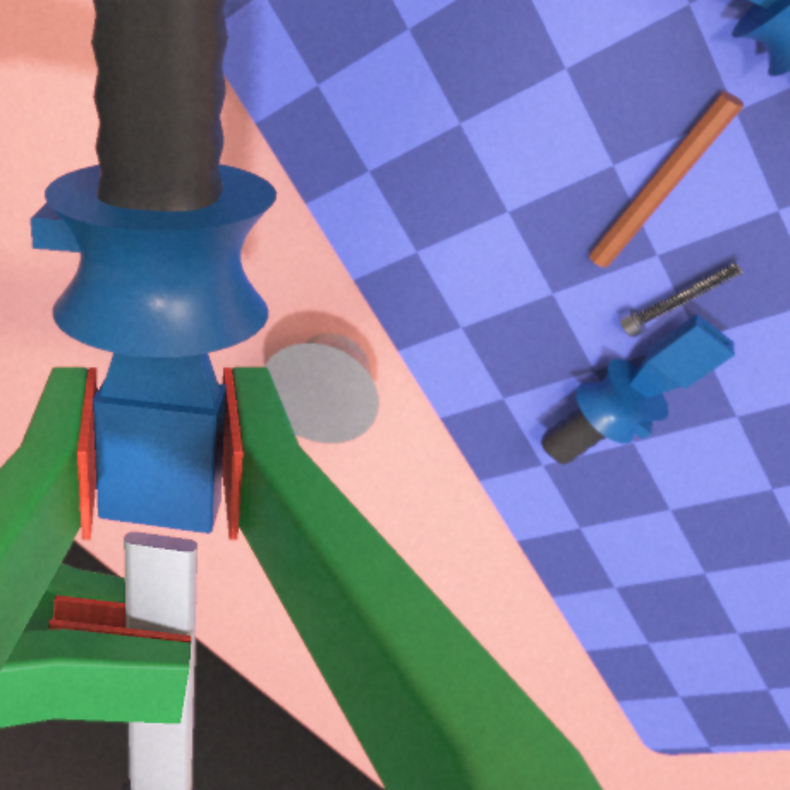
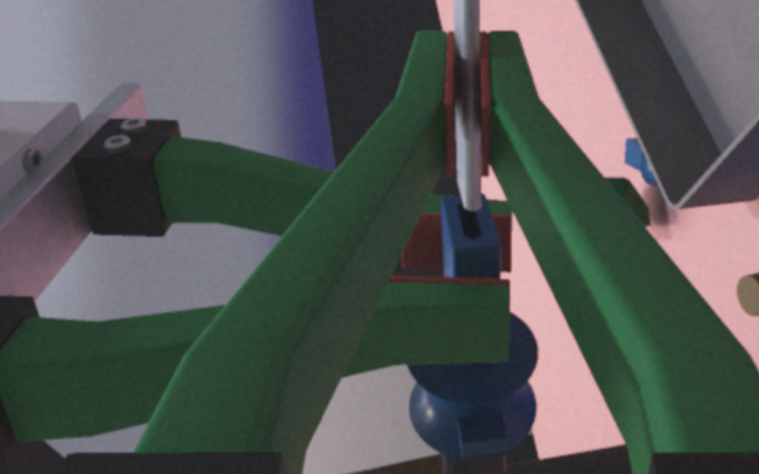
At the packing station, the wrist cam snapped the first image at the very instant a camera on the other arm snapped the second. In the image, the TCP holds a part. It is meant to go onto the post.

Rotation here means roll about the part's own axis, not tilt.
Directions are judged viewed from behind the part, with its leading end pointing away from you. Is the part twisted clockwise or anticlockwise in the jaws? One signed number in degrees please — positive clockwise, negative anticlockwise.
13
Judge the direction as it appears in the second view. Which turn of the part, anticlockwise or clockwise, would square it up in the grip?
Clockwise
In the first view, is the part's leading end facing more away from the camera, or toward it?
Away
